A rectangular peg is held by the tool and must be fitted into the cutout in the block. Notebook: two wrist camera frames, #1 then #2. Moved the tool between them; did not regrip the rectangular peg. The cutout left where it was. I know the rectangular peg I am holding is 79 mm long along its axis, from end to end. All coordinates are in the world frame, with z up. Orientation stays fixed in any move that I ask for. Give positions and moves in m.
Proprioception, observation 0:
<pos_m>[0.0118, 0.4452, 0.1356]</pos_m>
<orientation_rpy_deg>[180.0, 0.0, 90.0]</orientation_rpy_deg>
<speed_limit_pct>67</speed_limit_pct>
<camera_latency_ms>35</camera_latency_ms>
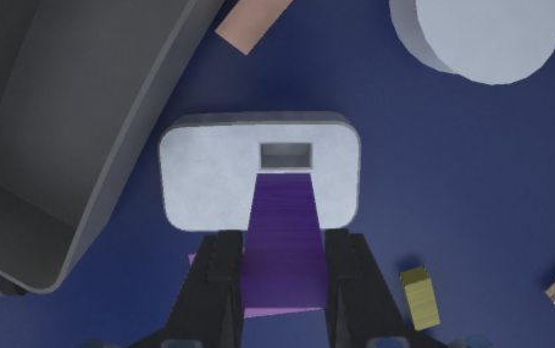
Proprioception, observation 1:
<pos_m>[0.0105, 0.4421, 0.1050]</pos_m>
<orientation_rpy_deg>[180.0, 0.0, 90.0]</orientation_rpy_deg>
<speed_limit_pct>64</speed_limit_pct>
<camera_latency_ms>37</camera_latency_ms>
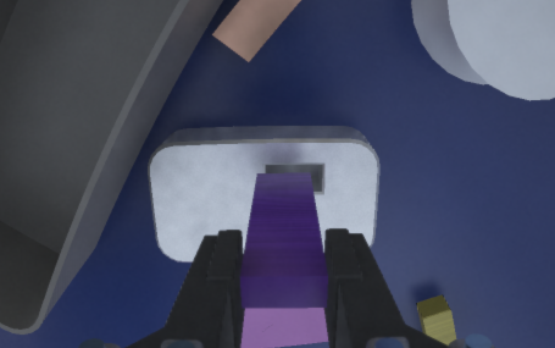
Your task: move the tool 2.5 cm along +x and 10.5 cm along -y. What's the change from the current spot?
[0.0250, -0.1050, 0.0000]
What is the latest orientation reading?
[180.0, 0.0, 90.0]
